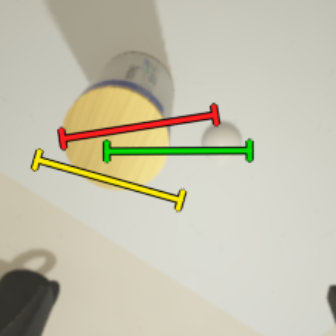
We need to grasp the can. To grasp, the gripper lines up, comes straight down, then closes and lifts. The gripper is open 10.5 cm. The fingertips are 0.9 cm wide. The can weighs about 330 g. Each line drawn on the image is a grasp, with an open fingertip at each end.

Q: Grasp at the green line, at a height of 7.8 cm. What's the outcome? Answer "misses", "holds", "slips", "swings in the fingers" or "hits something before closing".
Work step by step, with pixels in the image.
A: Open fingertips: [106, 151] and [249, 150]
Way in: a finger hits the can at [92, 181].
Answer: hits something before closing
